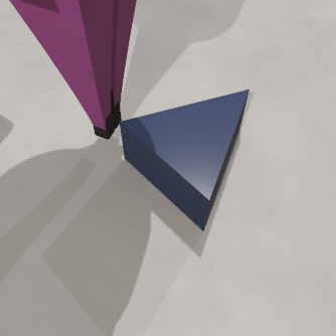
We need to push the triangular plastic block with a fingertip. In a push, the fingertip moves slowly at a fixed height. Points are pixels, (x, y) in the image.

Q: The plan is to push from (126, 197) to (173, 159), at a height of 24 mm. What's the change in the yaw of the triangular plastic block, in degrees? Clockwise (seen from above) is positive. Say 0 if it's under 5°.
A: 0
